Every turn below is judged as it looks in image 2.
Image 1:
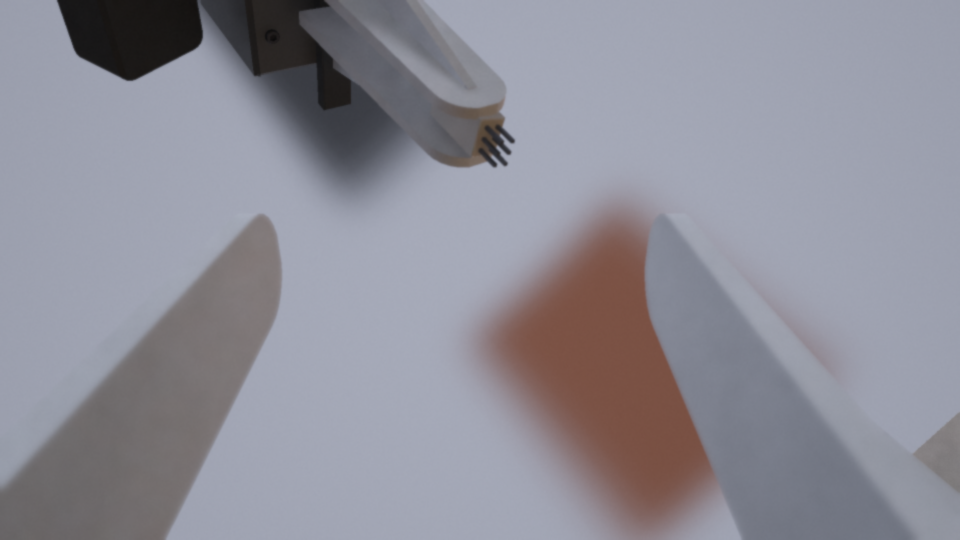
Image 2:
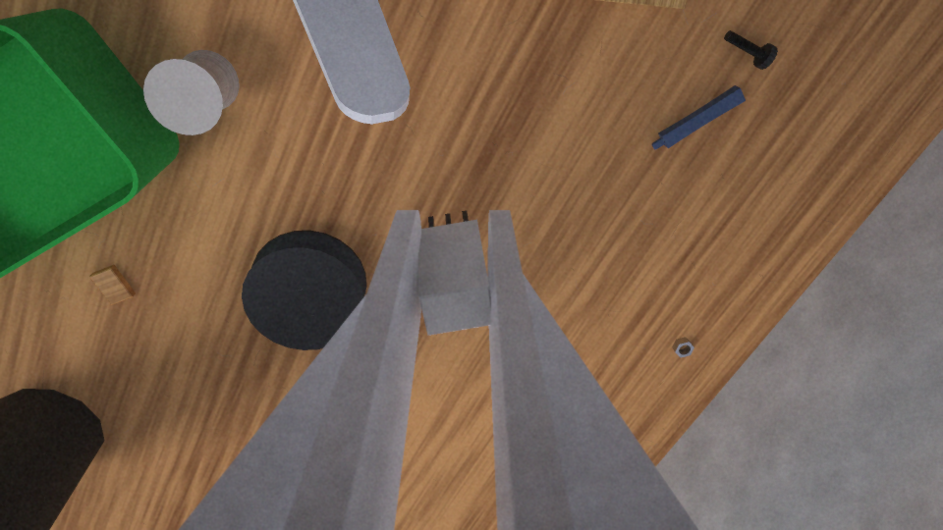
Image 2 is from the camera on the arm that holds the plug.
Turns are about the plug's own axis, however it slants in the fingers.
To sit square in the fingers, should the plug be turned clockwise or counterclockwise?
Clockwise
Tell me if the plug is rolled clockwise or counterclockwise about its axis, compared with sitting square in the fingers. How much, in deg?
Counterclockwise, 9 degrees
